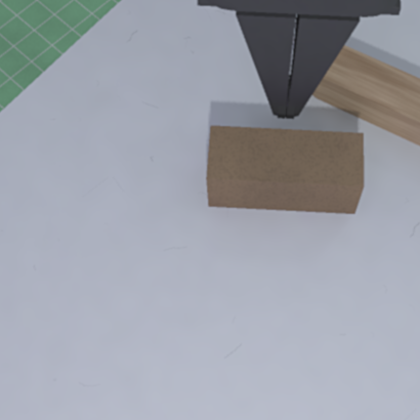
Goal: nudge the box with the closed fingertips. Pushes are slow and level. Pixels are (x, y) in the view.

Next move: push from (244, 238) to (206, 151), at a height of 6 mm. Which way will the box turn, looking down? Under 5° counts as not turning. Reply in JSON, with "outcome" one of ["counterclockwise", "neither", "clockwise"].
{"outcome": "clockwise"}

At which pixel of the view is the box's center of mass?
(284, 170)

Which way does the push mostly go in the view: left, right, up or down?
up
